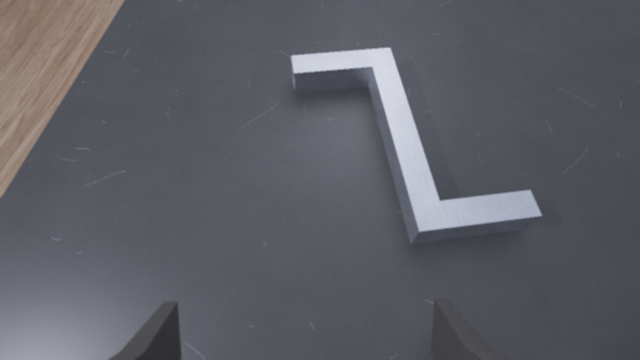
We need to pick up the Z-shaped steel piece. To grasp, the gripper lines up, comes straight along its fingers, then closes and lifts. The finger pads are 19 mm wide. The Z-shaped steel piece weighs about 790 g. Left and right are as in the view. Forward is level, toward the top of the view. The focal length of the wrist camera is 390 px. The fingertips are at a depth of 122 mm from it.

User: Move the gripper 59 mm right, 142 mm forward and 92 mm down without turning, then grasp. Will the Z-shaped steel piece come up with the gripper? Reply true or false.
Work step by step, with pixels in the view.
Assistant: Open fingertips: (338, 134) and (450, 134)
Their height above the table: 11 mm
Way in: clear.
The fingers overlap it by 21 mm from their tips.
Width at the pads: 20 mm
Once gripped, the pads press on it head-on.
Weight: about 790 g
Center of mass: (399, 136)
The pads can hold that.
Answer: true
